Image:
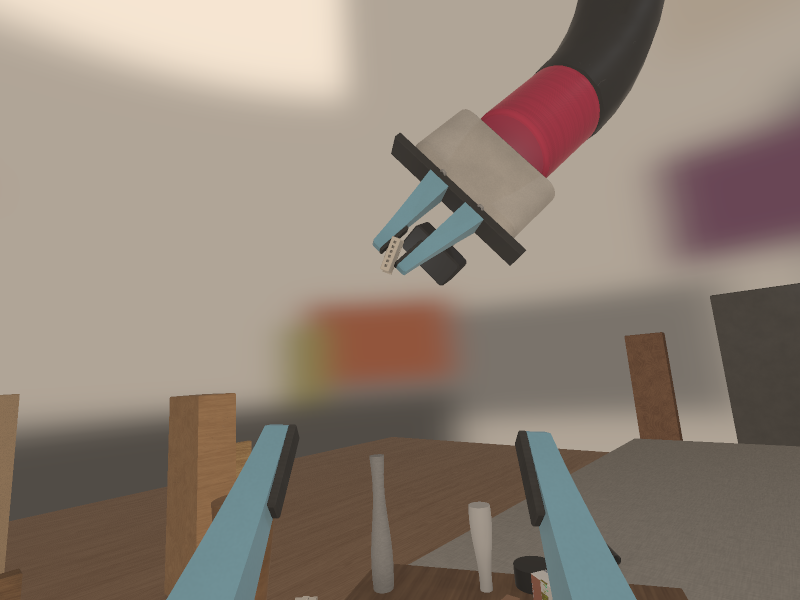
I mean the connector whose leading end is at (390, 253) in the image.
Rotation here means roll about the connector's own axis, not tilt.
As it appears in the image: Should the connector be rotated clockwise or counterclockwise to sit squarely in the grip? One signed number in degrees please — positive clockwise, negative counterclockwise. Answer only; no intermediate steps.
23
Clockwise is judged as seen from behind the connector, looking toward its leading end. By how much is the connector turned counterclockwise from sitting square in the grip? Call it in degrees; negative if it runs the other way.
-23
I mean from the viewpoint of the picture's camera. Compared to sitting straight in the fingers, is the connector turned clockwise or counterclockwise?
Counterclockwise
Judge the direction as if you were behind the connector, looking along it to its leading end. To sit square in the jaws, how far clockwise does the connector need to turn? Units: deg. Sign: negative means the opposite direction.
-23
